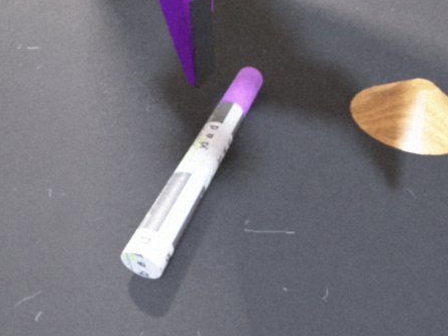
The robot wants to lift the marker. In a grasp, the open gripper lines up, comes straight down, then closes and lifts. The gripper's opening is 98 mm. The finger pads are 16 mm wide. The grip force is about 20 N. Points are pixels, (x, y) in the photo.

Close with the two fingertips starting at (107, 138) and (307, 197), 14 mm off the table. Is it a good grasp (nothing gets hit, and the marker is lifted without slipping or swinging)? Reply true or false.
false
